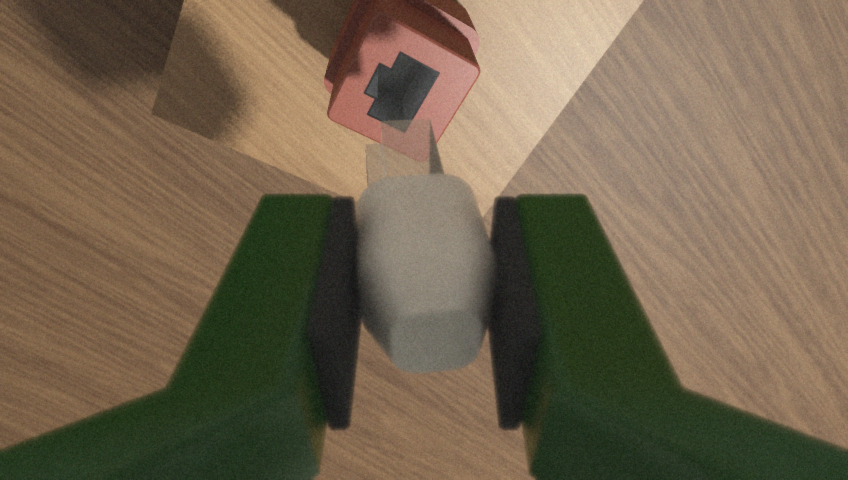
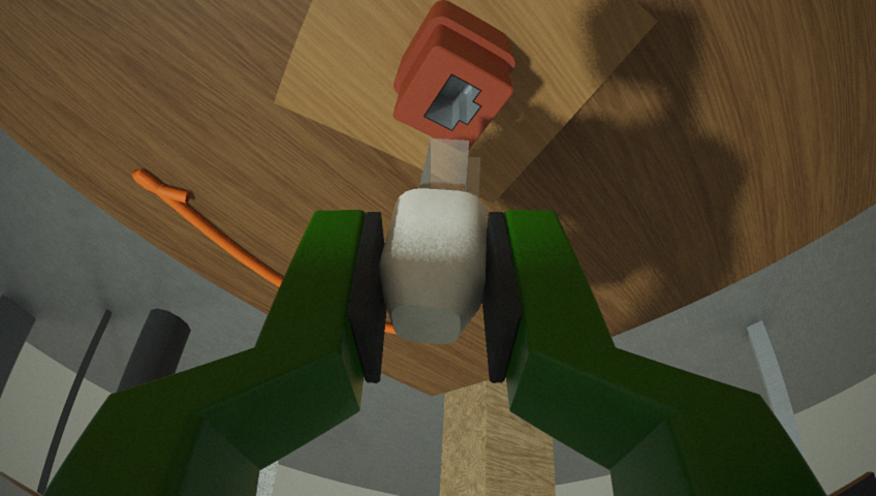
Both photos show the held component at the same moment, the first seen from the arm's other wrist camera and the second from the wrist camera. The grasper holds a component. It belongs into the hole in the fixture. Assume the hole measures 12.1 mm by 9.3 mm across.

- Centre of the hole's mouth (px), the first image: [402, 94]
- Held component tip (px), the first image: [406, 157]
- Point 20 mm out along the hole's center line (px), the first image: [405, 146]
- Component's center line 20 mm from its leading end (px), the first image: [420, 248]
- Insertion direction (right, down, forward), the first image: [-0.05, -0.59, 0.81]
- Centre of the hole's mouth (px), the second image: [451, 103]
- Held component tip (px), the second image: [449, 166]
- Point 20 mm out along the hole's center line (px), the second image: [449, 154]
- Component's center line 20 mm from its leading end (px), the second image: [437, 246]
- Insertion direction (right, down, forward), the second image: [0.05, -0.73, 0.68]
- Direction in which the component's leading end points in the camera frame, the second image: [0.11, -0.71, 0.70]
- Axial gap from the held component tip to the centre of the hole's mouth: 23.4 mm
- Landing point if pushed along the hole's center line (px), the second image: [452, 103]
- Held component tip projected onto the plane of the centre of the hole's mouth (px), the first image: [402, 93]

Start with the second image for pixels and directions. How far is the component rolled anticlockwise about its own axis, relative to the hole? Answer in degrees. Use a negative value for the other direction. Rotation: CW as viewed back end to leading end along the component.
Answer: 30

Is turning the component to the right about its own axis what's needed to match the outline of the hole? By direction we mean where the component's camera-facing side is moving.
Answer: Yes

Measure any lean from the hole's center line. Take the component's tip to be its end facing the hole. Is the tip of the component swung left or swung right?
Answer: It's swung right.

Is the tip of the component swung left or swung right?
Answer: It's swung right.

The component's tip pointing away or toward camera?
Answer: away

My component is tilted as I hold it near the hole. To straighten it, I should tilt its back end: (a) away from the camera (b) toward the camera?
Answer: a

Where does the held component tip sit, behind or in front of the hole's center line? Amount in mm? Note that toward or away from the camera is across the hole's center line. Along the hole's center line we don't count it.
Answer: 0.1 mm behind
